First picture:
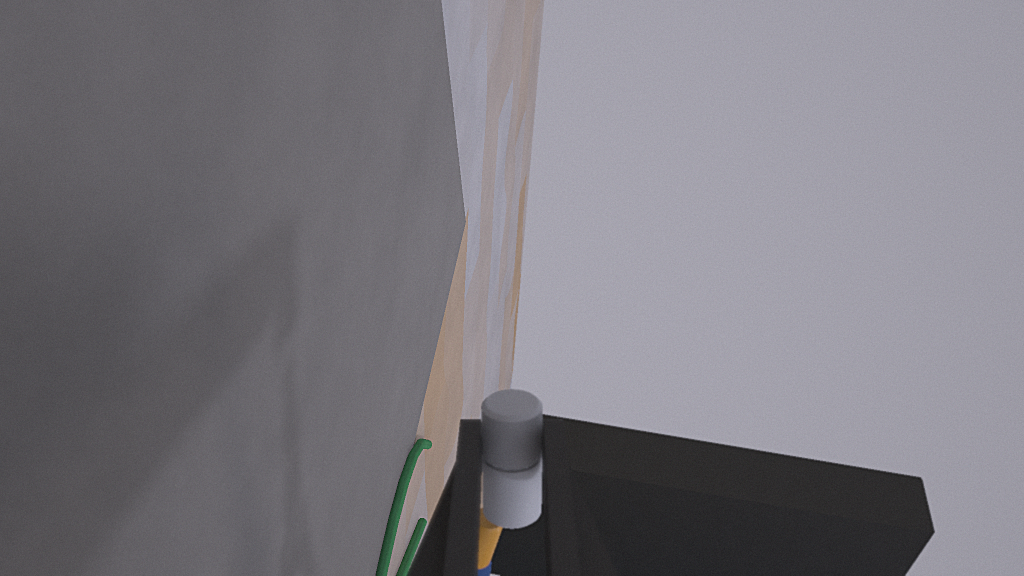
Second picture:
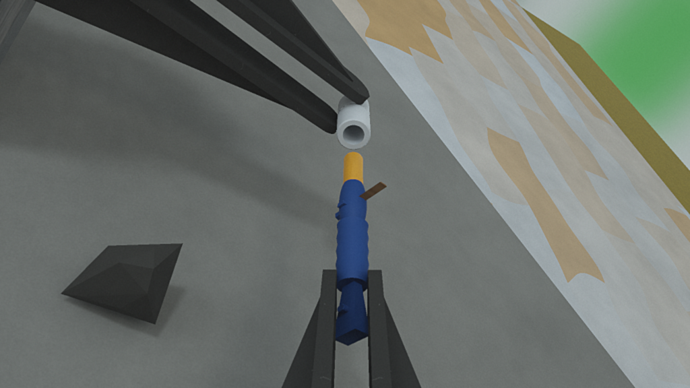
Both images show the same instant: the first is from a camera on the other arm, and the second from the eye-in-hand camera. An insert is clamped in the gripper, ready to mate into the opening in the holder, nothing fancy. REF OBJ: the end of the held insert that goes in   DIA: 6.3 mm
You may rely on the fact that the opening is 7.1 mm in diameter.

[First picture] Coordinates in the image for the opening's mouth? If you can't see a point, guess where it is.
(511, 511)

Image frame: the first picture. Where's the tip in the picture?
(489, 517)

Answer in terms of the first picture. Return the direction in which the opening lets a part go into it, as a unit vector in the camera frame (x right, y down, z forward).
[0.00, -0.92, -0.38]

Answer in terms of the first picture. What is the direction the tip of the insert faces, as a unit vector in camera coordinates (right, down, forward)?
[0.24, -0.80, -0.55]

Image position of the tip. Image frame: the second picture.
(353, 157)

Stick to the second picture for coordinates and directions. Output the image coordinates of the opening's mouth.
(353, 134)

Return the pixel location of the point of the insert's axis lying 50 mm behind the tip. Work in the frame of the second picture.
(352, 291)

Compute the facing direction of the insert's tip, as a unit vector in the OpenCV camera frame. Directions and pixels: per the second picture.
[0.02, -0.76, 0.65]

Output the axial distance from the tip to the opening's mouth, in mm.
5 mm

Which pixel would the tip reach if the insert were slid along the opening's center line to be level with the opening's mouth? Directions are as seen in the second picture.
(353, 151)

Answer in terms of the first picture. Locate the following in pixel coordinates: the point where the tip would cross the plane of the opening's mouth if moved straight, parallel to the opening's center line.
(488, 498)

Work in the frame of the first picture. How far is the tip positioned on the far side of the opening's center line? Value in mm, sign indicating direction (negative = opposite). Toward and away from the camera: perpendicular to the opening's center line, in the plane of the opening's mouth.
4

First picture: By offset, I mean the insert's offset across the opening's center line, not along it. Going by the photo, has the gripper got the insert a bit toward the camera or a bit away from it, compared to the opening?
A bit away from the camera, 4 mm.

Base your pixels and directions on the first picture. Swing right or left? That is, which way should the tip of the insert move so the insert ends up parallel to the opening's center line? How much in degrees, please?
left, 13.6°

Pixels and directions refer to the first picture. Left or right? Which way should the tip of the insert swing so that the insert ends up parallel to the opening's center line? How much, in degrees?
left, 13.6°

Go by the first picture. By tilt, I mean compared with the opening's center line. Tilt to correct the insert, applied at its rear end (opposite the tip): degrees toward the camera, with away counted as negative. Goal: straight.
12.3°

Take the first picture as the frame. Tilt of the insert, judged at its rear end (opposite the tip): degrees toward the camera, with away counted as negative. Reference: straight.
-12.3°
